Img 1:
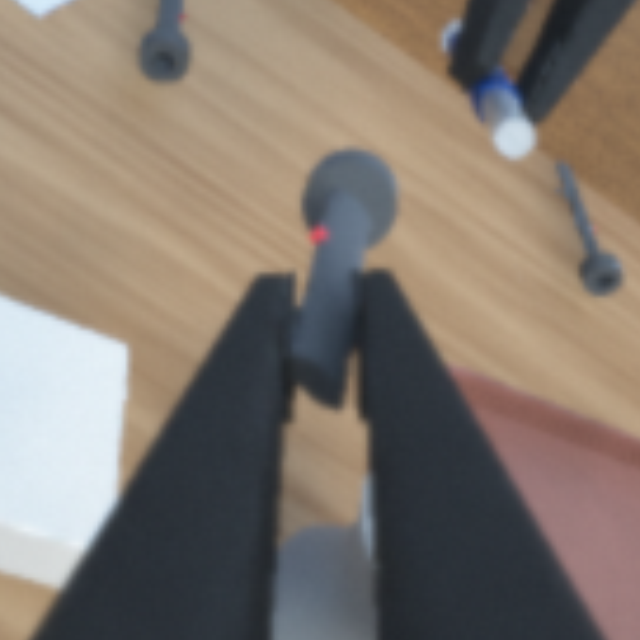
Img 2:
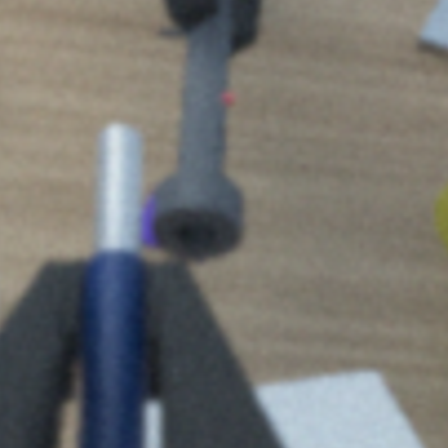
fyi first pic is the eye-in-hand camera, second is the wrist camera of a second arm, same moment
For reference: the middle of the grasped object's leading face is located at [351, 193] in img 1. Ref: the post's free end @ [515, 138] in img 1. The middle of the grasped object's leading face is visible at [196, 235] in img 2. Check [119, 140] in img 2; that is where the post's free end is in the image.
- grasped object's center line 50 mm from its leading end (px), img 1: [332, 293]
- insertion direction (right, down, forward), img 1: [-0.02, -0.29, 0.96]
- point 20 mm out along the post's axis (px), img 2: [121, 53]
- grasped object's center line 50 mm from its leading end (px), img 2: [208, 48]
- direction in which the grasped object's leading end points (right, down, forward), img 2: [-0.08, 0.75, -0.66]
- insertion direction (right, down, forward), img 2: [-0.01, 0.77, -0.64]
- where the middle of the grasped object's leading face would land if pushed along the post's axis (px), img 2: [196, 239]
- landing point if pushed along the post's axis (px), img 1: [351, 191]

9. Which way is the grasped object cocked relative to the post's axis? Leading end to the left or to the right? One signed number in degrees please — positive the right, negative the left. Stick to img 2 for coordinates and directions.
-4

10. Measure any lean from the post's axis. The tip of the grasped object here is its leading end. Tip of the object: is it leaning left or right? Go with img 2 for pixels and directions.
Left.

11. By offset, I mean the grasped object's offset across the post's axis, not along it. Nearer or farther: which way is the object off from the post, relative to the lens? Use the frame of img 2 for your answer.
Farther

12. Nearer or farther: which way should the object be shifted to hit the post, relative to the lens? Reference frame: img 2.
Nearer

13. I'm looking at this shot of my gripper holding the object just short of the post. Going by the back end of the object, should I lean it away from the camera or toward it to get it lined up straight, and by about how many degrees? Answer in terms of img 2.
Toward the camera, 2°

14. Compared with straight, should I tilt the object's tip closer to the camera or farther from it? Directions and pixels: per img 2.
Farther from the camera.

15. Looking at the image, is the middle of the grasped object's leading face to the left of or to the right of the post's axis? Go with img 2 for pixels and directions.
right

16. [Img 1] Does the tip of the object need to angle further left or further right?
Further left
